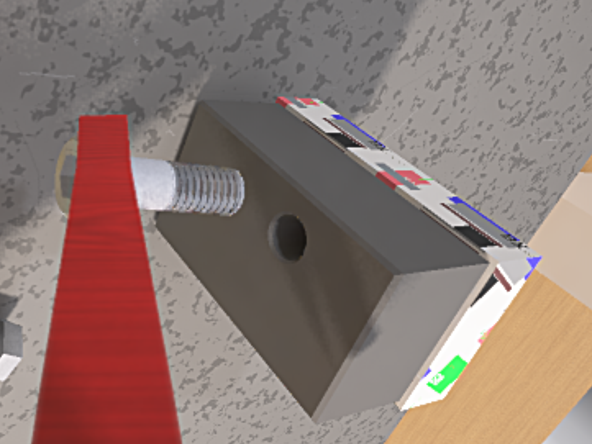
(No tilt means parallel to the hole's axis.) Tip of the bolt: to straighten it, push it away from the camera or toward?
Away
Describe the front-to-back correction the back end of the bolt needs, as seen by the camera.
Leaning toward the camera
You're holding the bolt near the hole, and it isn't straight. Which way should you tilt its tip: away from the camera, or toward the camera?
away
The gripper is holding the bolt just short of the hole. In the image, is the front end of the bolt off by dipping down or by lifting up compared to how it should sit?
down
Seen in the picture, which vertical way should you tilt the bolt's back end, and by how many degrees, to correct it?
Down, 6°
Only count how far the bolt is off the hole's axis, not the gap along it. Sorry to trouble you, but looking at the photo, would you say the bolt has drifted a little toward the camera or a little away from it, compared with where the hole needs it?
toward
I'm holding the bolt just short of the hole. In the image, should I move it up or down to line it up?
down
